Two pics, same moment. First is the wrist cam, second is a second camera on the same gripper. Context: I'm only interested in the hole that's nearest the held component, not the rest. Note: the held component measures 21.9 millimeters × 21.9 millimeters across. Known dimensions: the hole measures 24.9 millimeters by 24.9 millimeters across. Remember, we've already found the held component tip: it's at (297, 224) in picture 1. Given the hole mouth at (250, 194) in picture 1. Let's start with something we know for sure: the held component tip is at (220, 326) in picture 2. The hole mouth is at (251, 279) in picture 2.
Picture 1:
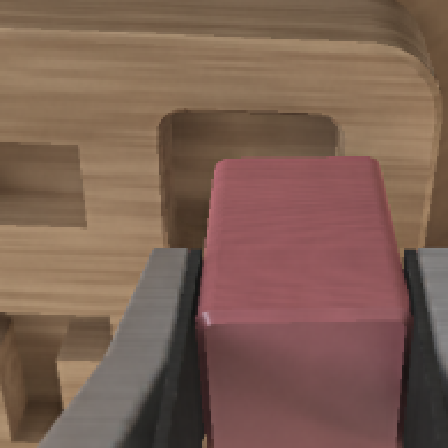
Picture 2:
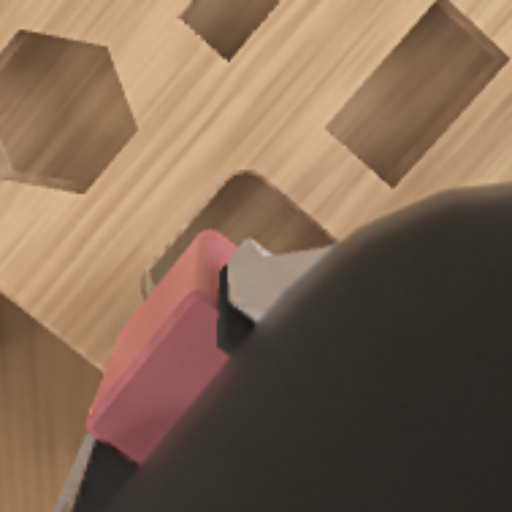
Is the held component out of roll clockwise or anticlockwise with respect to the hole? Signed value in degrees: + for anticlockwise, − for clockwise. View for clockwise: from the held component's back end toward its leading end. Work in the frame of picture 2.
2

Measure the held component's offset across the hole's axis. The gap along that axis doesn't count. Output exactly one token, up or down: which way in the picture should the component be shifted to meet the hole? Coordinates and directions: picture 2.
up

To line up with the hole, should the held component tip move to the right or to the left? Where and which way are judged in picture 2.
right

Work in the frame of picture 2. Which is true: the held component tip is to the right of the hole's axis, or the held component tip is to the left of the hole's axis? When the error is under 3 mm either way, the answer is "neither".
left

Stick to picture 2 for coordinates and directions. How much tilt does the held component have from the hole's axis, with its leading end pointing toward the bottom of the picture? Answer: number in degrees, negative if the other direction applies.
-2
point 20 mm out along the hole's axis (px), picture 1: (242, 274)
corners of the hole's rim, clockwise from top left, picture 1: (160, 111), (342, 118), (331, 267), (168, 261)
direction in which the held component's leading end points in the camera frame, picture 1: [-0.03, -0.55, 0.84]
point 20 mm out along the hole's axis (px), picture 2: (253, 314)
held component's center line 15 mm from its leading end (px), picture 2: (218, 360)
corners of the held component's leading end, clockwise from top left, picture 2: (208, 231), (317, 315), (232, 416), (123, 336)
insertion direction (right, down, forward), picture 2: [-0.02, -0.24, 0.97]
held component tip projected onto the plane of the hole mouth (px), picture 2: (221, 312)
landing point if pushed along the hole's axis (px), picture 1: (298, 196)
